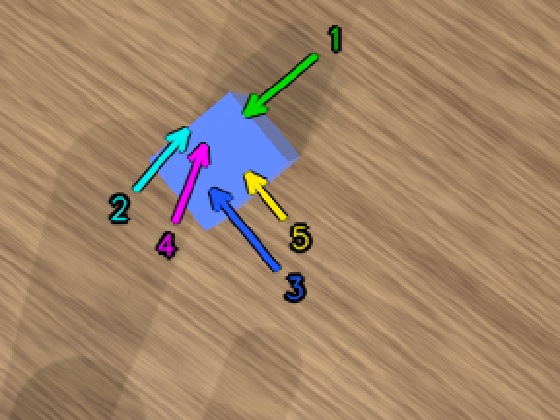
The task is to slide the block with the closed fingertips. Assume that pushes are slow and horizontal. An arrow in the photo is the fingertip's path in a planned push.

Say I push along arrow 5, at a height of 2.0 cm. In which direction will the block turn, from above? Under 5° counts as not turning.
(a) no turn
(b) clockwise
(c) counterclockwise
a
